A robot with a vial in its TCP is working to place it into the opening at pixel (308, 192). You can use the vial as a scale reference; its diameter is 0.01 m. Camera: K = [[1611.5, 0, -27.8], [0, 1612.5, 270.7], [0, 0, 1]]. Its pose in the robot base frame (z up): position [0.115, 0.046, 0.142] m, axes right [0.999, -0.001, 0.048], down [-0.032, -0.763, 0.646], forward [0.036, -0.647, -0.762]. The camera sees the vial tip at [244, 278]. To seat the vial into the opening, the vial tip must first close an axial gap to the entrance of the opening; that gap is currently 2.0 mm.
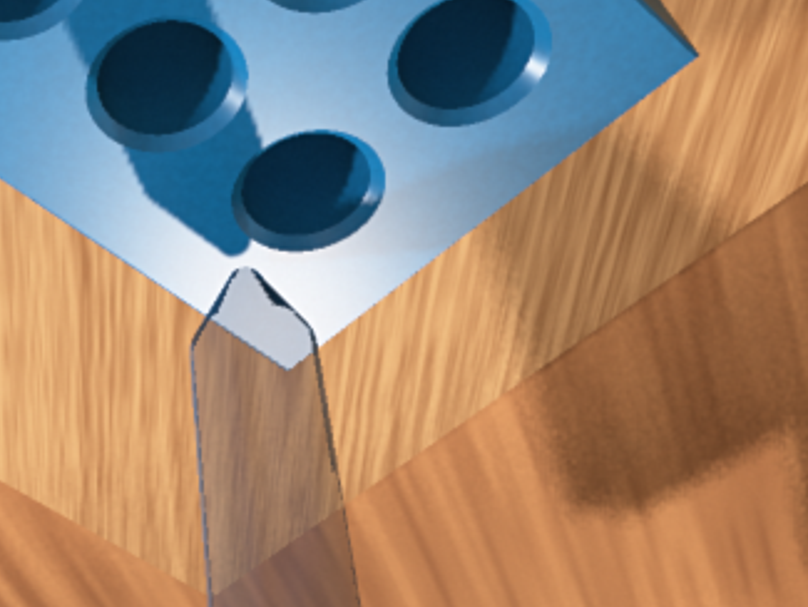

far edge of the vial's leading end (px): [248, 289]
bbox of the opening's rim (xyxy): [244, 139, 373, 243]
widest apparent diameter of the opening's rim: 132 px
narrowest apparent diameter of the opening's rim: 99 px
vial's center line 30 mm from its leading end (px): [277, 557]
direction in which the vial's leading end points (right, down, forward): [0.05, -0.64, 0.77]
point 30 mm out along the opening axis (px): [401, 465]
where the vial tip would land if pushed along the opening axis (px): [240, 262]
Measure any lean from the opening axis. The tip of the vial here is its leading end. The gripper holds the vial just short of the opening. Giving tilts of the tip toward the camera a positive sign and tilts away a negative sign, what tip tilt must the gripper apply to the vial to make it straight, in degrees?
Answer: +3°
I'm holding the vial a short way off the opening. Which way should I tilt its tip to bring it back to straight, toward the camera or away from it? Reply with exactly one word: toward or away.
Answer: toward
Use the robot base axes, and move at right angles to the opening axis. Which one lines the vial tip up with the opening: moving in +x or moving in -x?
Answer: +x
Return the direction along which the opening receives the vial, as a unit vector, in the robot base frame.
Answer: [0.00, 0.00, -1.00]
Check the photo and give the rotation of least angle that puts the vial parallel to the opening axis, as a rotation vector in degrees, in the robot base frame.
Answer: [1, 6, 0]
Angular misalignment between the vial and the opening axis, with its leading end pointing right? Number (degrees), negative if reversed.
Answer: 5
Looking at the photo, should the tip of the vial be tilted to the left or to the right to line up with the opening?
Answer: To the left.
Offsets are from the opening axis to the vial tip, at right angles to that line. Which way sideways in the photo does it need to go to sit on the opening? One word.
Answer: right
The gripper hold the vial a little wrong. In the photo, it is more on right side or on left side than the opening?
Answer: Left side
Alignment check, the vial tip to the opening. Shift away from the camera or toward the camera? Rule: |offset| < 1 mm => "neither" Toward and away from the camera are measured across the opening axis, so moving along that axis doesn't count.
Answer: toward
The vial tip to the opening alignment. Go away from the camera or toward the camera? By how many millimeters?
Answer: toward, 5.2 mm
